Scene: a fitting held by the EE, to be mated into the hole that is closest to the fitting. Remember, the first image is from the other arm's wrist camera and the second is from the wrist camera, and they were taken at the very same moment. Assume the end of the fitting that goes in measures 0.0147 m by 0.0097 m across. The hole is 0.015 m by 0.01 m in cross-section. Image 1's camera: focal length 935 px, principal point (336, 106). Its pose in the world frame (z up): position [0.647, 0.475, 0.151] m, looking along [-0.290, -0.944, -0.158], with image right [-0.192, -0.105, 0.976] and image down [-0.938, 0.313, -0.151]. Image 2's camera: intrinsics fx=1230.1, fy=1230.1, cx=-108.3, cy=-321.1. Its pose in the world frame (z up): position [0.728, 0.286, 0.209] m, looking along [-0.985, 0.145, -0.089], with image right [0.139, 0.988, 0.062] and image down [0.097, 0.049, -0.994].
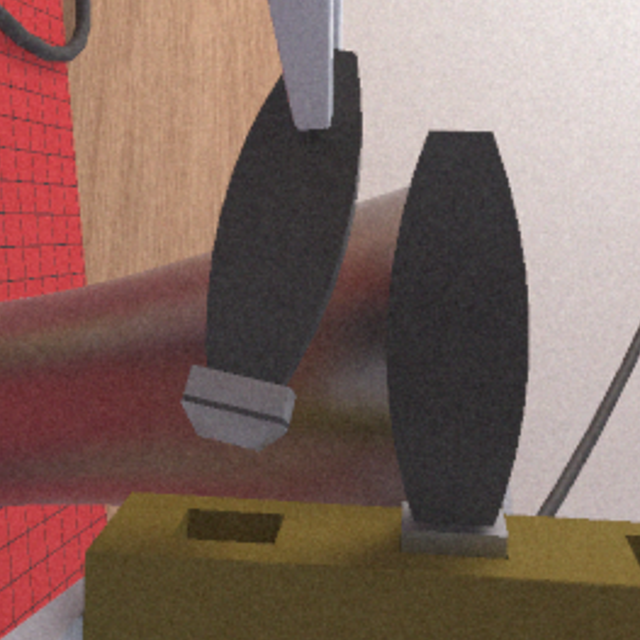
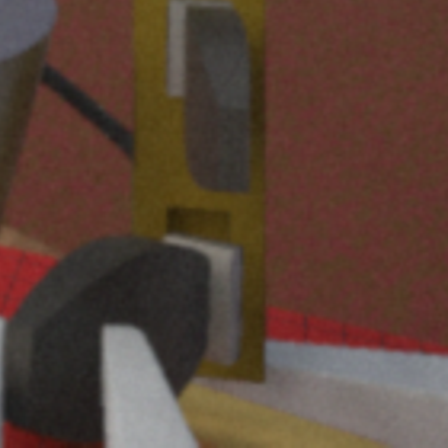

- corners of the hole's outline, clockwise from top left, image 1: (188, 508), (285, 514), (274, 544), (170, 537)
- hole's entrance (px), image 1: (229, 525)
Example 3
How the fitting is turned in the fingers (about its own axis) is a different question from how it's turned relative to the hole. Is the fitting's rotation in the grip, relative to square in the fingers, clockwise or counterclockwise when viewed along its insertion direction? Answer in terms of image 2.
Clockwise
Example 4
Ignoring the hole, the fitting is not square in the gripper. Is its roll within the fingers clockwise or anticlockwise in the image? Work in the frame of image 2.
Clockwise
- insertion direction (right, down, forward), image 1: [-0.02, 1.00, -0.01]
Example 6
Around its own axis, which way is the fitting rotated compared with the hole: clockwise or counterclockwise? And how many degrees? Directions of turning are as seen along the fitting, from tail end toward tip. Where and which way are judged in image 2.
1° clockwise
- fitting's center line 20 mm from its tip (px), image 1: (264, 308)
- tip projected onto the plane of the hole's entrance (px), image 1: (227, 531)
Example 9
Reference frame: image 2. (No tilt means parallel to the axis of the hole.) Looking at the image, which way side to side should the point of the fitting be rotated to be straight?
Left
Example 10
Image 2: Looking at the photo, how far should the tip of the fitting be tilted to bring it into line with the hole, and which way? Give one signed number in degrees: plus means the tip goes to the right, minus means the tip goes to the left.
-20°
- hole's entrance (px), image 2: (197, 257)
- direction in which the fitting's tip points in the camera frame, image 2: [0.54, 0.26, 0.80]
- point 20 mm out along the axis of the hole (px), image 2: (207, 309)
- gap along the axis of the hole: 12.8 mm
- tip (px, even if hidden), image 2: (216, 290)
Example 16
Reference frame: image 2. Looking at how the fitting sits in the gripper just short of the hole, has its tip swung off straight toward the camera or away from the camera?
Its tip has swung 15° away from the camera.
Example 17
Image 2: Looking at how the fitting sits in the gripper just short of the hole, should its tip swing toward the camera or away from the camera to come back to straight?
Its tip should swing 15° toward the camera.
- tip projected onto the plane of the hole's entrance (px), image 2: (210, 258)
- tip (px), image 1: (228, 443)
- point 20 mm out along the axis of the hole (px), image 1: (232, 389)
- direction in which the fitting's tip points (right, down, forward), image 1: [-0.23, 0.90, -0.38]
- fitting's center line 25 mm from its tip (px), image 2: (154, 316)
